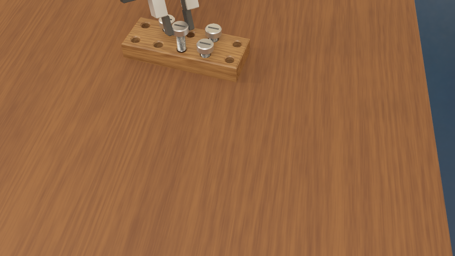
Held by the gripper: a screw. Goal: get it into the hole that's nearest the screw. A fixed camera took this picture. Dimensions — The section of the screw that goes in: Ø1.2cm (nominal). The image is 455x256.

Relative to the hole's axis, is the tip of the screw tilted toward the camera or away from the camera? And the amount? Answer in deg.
0 degrees
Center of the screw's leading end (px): (181, 49)
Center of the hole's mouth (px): (181, 49)
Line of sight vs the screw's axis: 50 degrees
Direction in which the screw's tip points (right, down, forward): [0.00, 0.66, 0.75]
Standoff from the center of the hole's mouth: 0.0002 m
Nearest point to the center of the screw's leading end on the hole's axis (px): (181, 49)
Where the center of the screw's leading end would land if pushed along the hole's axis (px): (181, 49)
